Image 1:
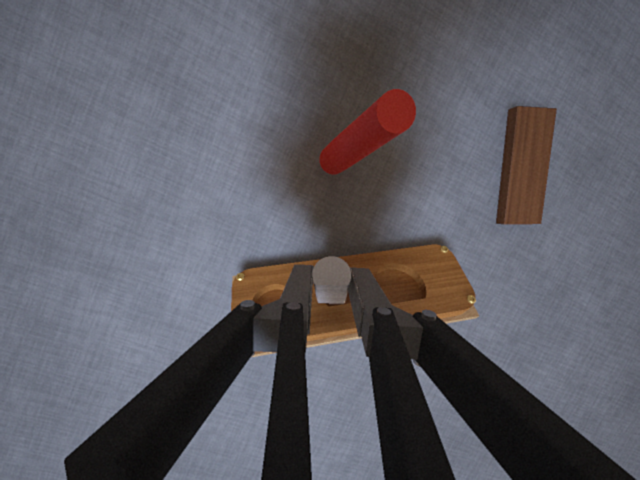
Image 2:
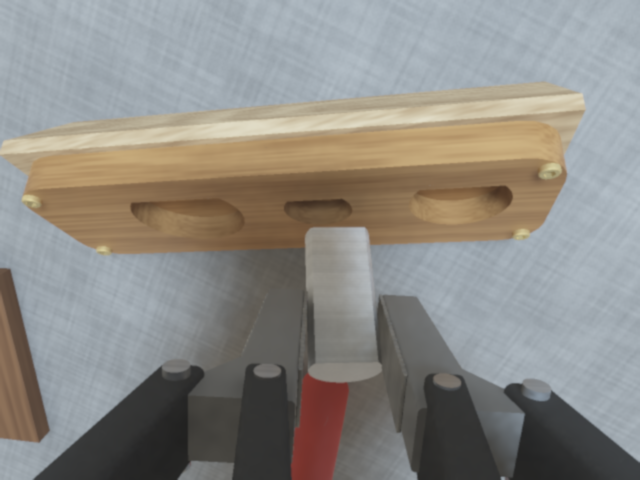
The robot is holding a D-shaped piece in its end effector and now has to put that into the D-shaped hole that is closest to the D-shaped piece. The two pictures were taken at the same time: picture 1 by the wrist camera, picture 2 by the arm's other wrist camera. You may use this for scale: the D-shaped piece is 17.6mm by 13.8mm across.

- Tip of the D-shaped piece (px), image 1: (331, 294)
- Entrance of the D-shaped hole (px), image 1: (338, 295)
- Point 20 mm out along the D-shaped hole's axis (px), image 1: (342, 280)
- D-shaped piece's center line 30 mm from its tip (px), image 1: (331, 279)
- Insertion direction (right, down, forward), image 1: [-0.03, 0.59, 0.81]
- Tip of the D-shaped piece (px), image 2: (336, 237)
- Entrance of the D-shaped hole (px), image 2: (318, 210)
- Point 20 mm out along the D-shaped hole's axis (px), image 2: (315, 274)
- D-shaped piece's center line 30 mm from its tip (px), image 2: (343, 340)
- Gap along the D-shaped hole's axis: 0.0106 m
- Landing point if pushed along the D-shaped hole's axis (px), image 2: (337, 203)
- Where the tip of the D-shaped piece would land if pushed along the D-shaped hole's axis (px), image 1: (330, 301)
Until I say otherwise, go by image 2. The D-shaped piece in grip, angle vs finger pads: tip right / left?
Left
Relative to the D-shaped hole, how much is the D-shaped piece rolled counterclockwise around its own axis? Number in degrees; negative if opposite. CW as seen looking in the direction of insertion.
-12
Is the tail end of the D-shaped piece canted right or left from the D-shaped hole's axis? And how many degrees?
Right, 4°
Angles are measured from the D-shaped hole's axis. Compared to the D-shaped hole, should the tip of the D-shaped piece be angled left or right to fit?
Right.
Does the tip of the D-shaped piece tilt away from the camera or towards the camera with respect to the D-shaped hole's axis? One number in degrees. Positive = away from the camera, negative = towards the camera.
10
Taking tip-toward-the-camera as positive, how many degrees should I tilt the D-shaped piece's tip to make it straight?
10 degrees
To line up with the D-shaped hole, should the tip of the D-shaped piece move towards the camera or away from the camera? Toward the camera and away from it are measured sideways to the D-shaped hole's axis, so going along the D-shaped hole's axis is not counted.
Away
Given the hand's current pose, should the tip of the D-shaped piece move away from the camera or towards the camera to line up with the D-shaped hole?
Away
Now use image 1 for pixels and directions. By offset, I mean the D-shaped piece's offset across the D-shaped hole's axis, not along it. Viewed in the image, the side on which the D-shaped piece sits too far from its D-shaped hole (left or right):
Left
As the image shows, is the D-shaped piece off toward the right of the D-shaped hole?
No
